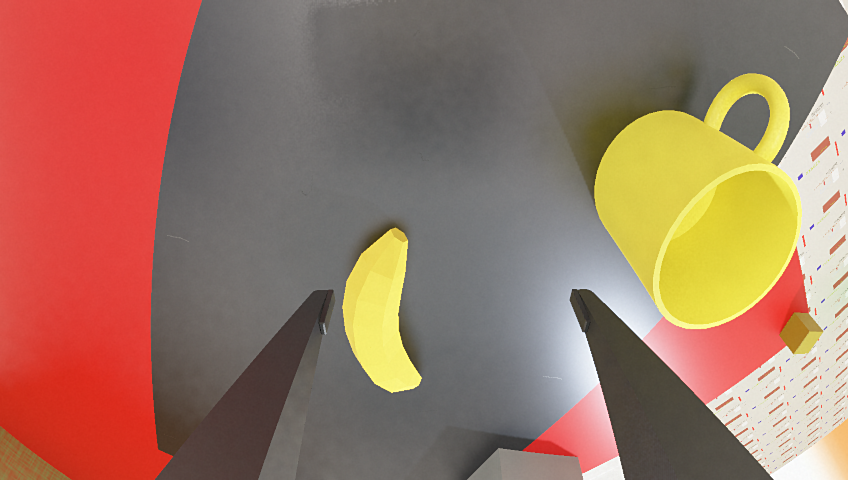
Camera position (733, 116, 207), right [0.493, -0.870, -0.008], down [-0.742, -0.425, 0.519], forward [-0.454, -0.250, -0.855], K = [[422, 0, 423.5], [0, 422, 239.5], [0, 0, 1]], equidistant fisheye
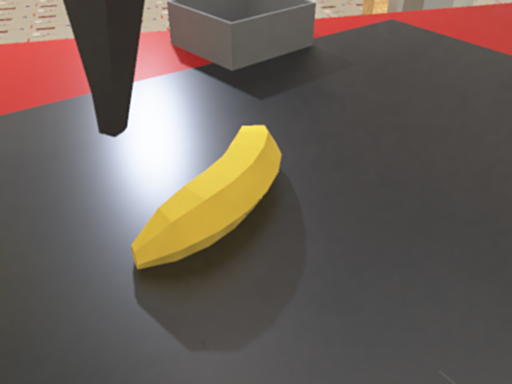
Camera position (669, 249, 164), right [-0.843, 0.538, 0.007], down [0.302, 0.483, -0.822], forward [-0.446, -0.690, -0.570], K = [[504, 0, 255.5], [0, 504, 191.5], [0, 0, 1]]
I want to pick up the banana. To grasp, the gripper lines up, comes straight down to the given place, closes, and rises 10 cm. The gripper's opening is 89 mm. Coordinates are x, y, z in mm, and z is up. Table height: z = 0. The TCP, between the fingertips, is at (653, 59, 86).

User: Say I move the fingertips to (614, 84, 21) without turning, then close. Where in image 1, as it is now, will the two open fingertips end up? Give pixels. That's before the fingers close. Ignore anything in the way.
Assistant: (287, 249) and (452, 249)

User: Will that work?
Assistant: No

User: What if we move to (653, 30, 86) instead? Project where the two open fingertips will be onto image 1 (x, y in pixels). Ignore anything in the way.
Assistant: (402, 324) and (618, 318)

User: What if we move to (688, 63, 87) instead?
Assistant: (364, 219) and (623, 221)
